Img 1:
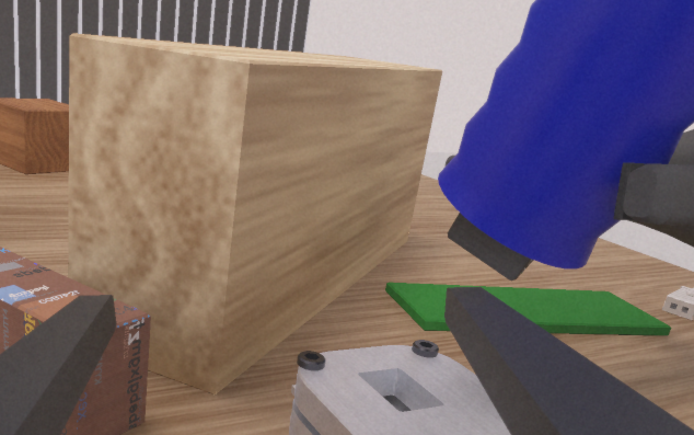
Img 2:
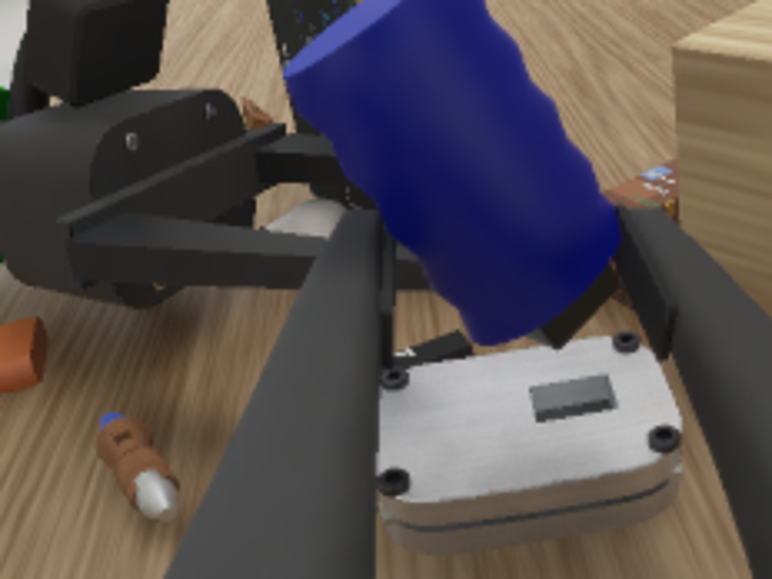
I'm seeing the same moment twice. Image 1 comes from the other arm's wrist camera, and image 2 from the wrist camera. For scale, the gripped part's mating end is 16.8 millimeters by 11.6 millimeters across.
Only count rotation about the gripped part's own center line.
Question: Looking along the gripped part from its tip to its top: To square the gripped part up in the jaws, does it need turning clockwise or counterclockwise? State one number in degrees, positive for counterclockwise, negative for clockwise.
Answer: 30
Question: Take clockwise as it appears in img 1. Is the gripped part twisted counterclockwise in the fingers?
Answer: yes
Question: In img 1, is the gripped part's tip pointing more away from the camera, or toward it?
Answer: away
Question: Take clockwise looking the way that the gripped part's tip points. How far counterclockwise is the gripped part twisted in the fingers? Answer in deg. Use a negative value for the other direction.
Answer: 30
